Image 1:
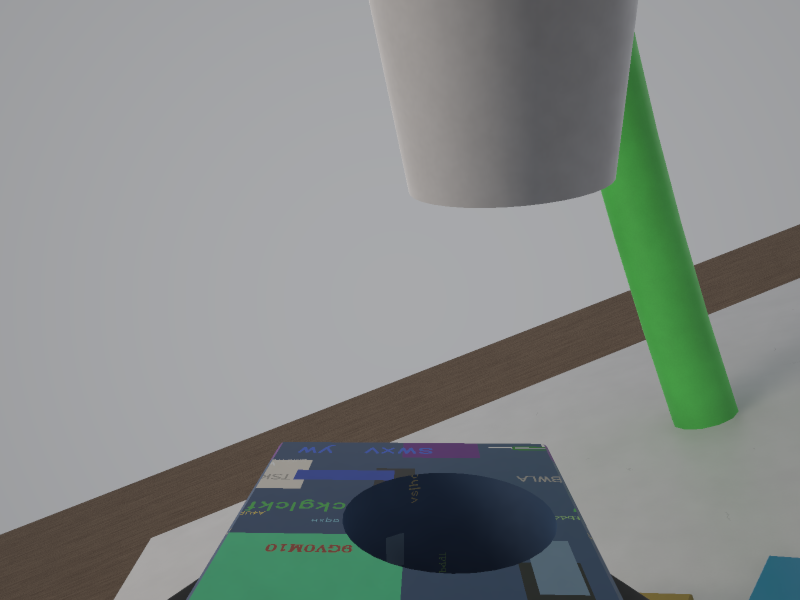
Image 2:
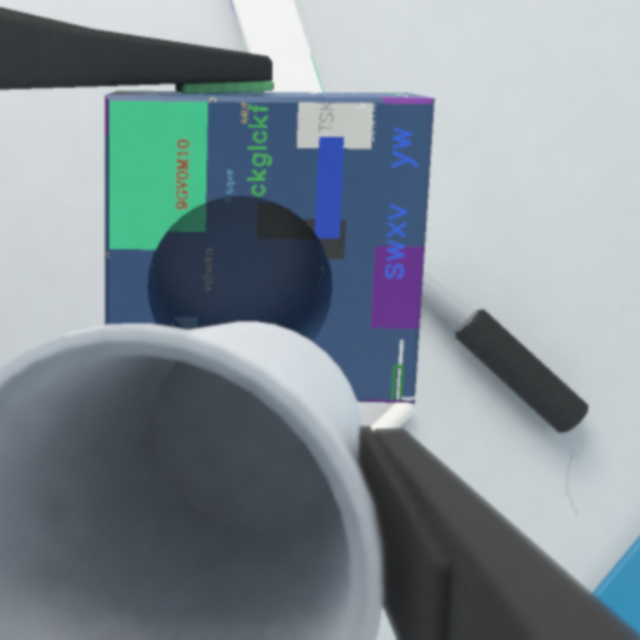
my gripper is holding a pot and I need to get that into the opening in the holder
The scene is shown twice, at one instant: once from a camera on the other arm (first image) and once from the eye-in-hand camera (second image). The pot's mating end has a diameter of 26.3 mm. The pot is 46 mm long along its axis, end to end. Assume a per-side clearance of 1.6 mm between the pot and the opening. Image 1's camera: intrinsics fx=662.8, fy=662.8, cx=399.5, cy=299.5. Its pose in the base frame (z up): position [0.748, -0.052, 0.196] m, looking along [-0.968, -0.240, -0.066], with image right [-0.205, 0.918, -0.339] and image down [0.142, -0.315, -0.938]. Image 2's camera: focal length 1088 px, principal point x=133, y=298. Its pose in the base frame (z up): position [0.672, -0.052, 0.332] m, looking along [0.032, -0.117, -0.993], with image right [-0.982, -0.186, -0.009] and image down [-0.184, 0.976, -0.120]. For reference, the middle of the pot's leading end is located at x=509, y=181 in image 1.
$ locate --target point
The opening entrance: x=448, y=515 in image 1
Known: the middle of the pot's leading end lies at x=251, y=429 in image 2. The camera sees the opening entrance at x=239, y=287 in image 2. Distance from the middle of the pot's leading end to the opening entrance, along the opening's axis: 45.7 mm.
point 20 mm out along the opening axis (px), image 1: x=449, y=375
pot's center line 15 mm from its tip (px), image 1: x=504, y=59
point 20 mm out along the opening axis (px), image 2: x=242, y=317
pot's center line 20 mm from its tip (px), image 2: x=212, y=475
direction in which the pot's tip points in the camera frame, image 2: [0.30, -0.12, 0.95]
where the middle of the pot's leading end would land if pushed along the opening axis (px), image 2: x=242, y=334
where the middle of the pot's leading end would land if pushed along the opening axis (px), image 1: x=503, y=513

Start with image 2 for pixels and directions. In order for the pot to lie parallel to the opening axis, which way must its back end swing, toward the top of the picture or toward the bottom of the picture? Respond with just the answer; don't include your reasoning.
down

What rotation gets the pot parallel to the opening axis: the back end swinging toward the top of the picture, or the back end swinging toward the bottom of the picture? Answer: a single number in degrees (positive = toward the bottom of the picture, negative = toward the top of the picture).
5

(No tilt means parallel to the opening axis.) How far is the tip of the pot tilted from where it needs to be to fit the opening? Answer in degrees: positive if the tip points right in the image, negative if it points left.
+13°

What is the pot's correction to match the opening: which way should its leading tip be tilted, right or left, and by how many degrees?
Left, 13 degrees

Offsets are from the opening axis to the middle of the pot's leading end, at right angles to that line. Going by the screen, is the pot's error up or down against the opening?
The error is down on the screen.

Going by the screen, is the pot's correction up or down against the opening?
The correction is up on the screen.

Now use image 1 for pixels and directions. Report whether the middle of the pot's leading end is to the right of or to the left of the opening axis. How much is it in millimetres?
7.7 mm right

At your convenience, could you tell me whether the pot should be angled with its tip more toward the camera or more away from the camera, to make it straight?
Toward

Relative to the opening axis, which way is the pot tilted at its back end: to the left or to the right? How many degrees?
4 degrees left

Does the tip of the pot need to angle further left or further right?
Further left
